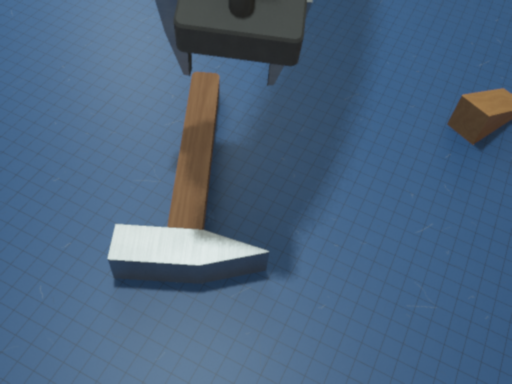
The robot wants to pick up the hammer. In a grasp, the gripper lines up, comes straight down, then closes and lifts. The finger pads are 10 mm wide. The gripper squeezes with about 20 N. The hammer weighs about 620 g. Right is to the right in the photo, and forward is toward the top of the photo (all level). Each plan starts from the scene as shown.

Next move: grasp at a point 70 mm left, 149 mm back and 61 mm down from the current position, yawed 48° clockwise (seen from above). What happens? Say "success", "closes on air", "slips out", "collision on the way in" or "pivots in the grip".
slips out

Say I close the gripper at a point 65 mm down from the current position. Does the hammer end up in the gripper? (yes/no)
no

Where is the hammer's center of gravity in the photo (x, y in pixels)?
(178, 244)
